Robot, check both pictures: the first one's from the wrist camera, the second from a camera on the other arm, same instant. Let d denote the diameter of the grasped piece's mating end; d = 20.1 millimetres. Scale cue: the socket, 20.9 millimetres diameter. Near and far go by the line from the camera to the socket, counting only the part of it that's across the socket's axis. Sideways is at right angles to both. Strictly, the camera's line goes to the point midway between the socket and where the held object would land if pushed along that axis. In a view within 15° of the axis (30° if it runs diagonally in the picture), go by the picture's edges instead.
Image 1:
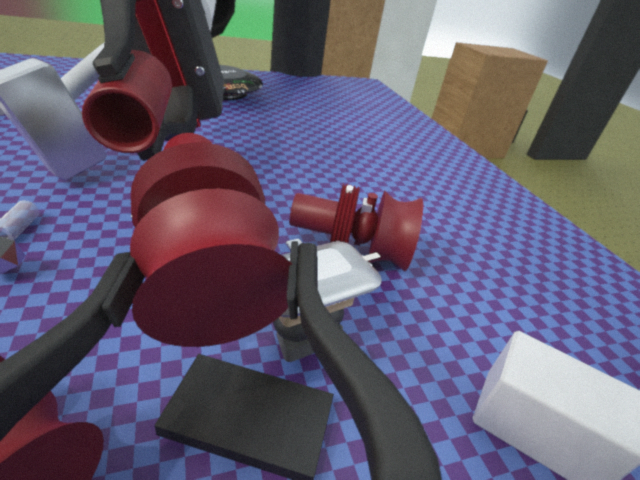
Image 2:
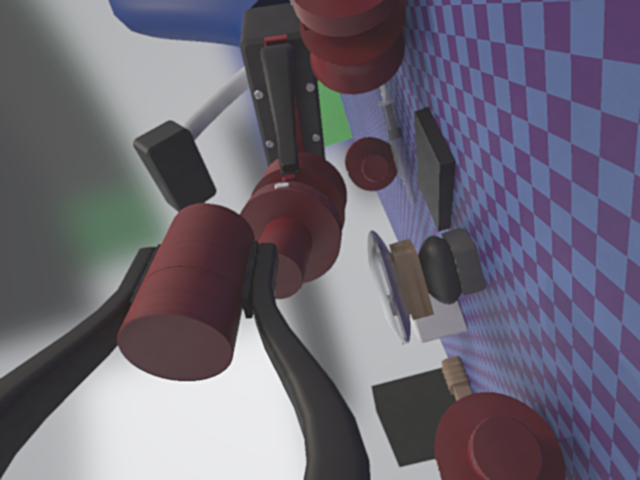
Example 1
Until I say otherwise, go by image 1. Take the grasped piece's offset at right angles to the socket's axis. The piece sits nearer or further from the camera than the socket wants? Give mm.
Further, 1.7 mm.
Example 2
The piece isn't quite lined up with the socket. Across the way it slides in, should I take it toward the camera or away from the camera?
toward
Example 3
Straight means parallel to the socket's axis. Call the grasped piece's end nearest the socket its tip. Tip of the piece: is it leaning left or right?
Left.
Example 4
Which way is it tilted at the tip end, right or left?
left
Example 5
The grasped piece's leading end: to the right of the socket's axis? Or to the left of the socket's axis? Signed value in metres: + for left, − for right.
-0.0255
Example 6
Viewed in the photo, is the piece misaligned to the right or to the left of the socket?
Right
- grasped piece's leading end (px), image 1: [189, 154]
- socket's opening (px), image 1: [121, 122]
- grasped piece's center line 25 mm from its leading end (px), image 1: [198, 195]
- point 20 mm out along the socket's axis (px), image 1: [107, 150]
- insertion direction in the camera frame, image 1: [-0.15, -0.67, 0.73]
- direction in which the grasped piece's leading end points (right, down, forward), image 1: [-0.33, -0.70, 0.64]
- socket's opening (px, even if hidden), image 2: [213, 237]
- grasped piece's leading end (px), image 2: [274, 277]
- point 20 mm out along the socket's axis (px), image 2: [225, 201]
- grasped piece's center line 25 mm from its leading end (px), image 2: [287, 241]
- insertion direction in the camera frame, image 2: [0.01, 0.62, -0.78]
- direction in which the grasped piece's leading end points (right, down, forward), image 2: [-0.10, 0.48, -0.87]
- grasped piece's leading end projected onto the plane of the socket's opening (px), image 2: [273, 281]
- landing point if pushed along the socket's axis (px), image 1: [190, 152]
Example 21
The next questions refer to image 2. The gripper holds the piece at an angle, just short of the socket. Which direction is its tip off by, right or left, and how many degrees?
Left, 9 degrees
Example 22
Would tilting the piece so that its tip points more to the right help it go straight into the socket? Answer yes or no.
yes
